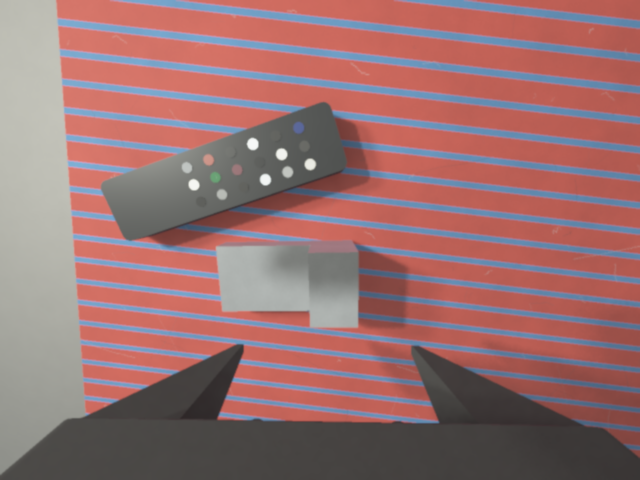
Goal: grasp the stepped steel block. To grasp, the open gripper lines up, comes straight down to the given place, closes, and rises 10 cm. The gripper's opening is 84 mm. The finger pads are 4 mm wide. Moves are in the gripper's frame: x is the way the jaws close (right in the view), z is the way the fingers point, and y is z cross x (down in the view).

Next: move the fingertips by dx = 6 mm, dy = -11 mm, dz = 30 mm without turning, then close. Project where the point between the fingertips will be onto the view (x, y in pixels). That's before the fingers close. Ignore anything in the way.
(335, 302)

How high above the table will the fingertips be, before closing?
45 mm

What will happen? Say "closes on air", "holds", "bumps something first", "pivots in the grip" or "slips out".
closes on air

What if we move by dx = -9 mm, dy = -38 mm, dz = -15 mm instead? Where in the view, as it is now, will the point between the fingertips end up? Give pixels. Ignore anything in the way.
(304, 288)

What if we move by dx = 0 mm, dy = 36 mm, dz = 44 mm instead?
(326, 355)

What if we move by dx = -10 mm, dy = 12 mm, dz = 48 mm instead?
(312, 321)

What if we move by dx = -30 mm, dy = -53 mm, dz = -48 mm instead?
(215, 279)

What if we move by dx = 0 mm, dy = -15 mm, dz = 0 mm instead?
(326, 320)

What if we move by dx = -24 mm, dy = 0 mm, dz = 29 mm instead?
(287, 319)
